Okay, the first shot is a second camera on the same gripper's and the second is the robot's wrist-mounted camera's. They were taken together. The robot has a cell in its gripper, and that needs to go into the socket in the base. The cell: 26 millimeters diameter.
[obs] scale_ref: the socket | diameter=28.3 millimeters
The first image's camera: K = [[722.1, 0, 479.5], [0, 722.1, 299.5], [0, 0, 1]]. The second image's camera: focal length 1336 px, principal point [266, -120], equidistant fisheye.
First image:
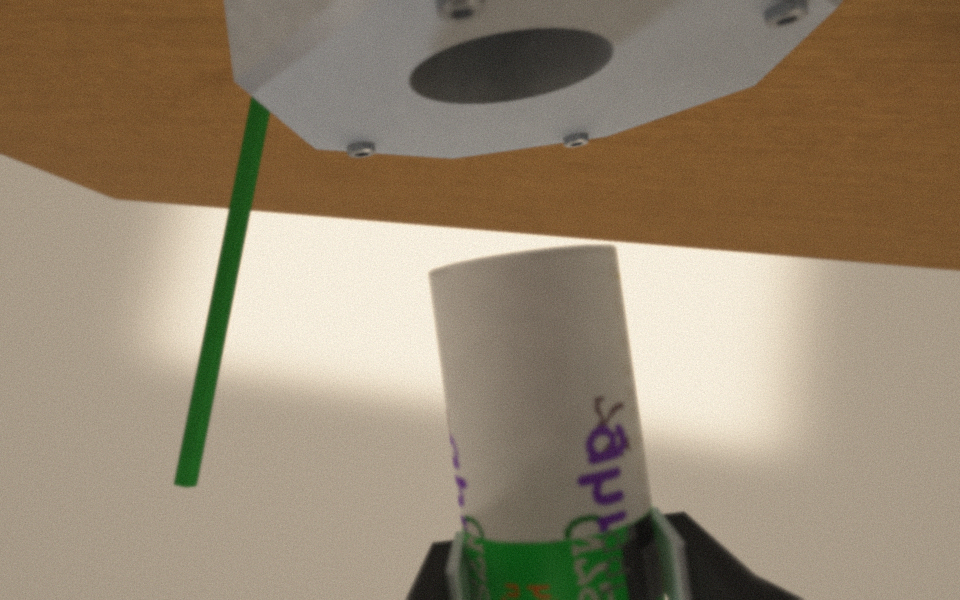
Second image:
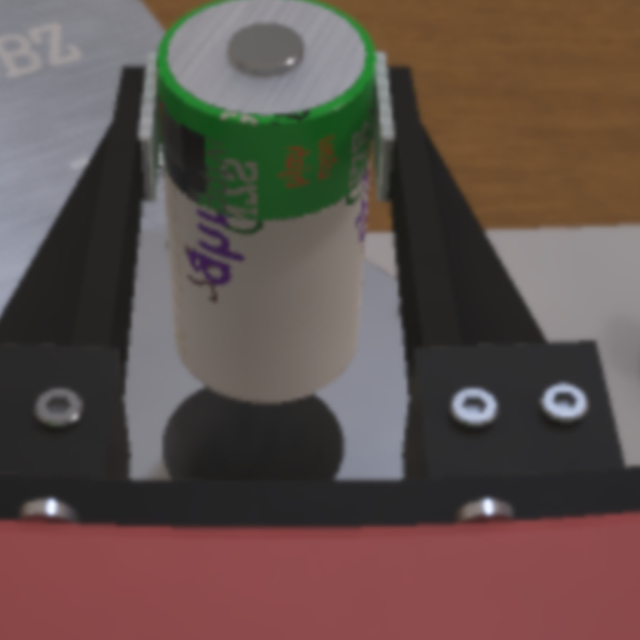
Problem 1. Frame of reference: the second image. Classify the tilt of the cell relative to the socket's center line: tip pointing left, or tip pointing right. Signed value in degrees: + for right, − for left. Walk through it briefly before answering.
Tip at [266, 334]
50 mm back along its center line: [266, 52]
If it were straight, that would be at [266, 52]
The difference has a component of 0.0 px left
At about 8.47 px/mm, that's 0.0 / 8.47 = 0.0 mm
Its rear end leans asin(0.0 / 50) = 0° that way
=> 0
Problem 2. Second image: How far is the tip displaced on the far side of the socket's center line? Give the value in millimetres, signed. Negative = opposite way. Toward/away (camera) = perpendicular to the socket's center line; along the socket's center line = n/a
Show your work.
The second image: tip at [266, 334], socket at [253, 444]
The first image: tip at [521, 258], socket at [510, 70]
Let g be the gap along the axis, d the offset away from the second image's camera, and s the offset to the right in the second image
s ≈ 2.1 mm
In the second image it looks 15.8 mm out along the axis: 0.6 g + 0.8 d - 0.01 s = 15.8
In the first image it looks 24.6 mm out along the axis: 0.95 g + 0.32 d - 0.01 s = 24.6
Solving: g = 25.8 mm, d = 0.5 mm
=> 0.5
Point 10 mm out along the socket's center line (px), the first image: [520, 142]
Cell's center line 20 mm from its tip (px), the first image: [540, 402]
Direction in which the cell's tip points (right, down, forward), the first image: [-0.13, -0.99, 0.03]
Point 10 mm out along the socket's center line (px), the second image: [252, 405]
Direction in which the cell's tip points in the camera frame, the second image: [0.00, 0.87, 0.49]
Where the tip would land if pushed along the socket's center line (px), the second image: [266, 442]
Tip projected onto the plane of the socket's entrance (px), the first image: [496, 74]
